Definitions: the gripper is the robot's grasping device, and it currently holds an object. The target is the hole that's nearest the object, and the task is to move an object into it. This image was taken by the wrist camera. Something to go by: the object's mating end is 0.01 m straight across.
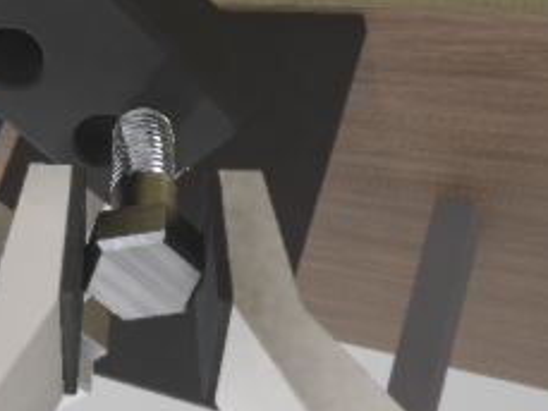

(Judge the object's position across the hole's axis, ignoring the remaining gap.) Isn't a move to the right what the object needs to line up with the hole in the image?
No
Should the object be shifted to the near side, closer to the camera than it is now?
No
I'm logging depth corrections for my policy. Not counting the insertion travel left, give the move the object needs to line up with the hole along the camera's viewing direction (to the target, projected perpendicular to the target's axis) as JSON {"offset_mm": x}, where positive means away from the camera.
{"offset_mm": 2.5}
